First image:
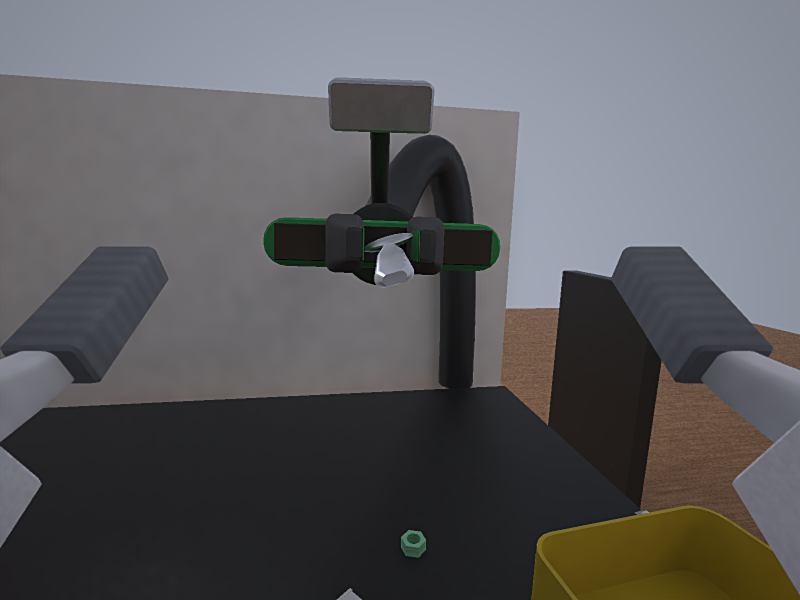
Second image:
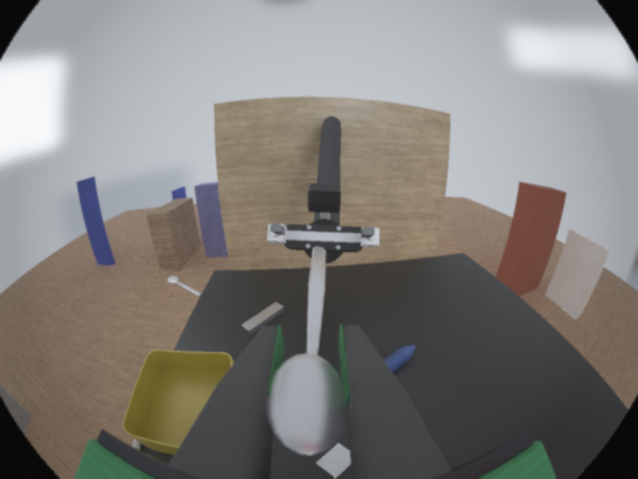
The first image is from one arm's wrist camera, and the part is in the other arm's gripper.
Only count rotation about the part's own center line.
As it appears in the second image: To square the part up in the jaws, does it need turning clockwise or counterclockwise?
Counterclockwise
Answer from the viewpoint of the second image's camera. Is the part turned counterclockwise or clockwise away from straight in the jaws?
Clockwise
